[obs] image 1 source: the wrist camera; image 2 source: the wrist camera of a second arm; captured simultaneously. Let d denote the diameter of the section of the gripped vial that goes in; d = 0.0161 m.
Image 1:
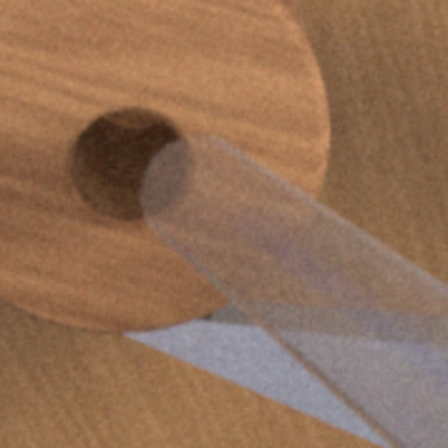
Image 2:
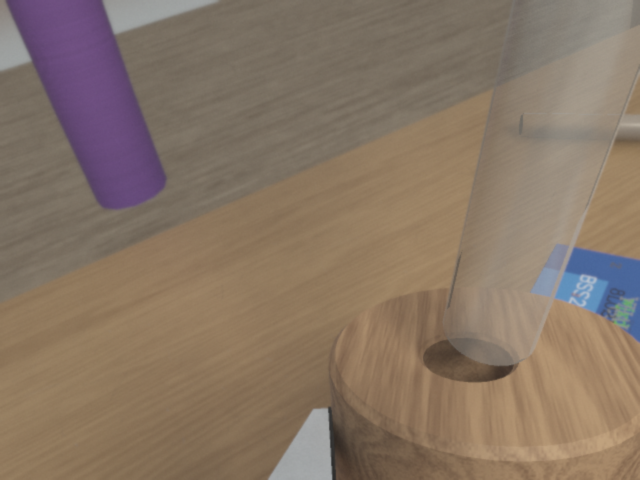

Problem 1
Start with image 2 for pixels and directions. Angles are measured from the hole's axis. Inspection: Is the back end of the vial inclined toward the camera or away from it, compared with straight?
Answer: The back end is inclined 18° toward the camera.
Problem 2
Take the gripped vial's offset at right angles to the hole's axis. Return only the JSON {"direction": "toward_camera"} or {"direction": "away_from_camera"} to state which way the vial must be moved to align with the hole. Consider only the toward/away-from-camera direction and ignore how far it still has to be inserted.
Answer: {"direction": "away_from_camera"}
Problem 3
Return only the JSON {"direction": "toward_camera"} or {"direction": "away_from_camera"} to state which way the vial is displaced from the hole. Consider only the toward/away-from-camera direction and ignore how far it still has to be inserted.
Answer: {"direction": "toward_camera"}
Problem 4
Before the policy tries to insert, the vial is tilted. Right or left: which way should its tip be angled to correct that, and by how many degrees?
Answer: Right, 10 degrees
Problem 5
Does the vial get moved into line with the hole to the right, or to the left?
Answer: left
